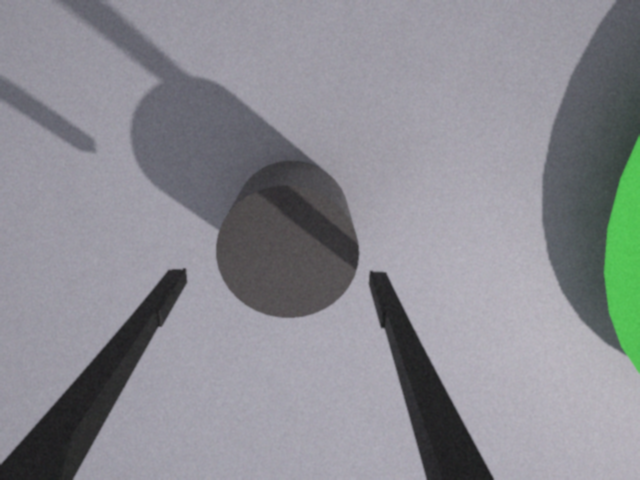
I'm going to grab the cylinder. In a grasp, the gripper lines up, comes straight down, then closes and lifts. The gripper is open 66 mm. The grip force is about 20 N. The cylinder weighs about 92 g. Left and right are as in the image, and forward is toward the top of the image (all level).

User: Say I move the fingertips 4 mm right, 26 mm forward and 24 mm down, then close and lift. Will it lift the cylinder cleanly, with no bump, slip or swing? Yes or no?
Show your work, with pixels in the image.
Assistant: Open fingertips: [205, 188] and [373, 191]
Their height above the table: 28 mm
Way in: clear.
The fingers overlap it by 19 mm from their tips.
They meet a corner or a slope.
That's too steep for friction to hold.
Answer: No

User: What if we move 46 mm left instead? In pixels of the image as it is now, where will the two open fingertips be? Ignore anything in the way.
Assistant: [58, 276] and [242, 278]

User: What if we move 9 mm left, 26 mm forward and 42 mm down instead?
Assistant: [183, 178] and [337, 181]
